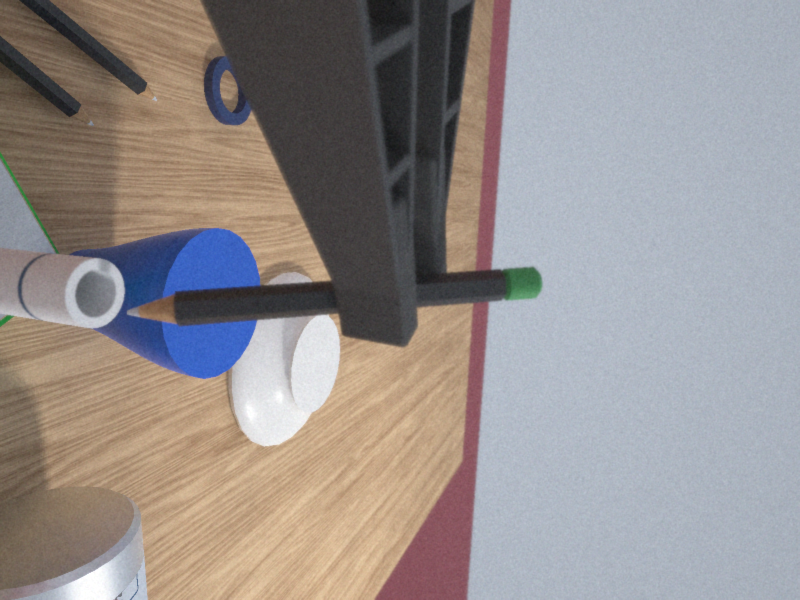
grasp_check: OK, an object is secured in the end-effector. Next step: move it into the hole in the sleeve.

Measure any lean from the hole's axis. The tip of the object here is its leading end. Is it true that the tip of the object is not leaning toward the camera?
No

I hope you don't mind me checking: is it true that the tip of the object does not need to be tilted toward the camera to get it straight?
Yes

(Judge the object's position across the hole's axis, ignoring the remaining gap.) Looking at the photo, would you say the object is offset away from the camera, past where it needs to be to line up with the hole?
Yes

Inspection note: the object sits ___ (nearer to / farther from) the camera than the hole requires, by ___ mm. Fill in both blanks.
Farther from, 4.2 mm
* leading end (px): [127, 312]
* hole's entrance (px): [96, 293]
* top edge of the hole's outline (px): [100, 269]
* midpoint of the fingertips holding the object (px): [397, 302]
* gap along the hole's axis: 4.1 mm
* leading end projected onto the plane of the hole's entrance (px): [111, 310]
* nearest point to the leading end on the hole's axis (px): [112, 295]
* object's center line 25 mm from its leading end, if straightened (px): [234, 328]
